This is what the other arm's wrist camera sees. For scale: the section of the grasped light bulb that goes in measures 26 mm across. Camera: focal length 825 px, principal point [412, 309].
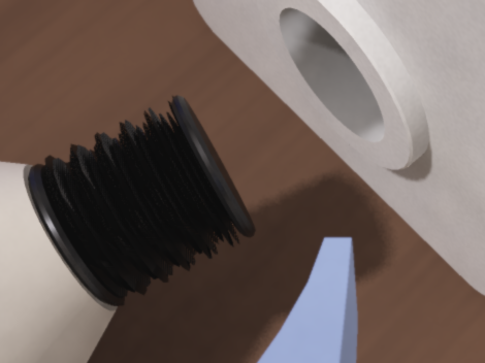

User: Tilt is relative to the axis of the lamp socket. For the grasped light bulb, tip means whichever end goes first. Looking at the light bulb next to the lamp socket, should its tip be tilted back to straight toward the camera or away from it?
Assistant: Its tip should be tilted back away from the camera.
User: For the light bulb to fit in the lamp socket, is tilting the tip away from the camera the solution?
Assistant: Yes
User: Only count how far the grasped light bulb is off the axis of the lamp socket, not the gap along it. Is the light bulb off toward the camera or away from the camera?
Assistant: toward the camera
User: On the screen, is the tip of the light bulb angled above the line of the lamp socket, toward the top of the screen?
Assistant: No
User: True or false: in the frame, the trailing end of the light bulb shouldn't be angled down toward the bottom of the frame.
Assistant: False
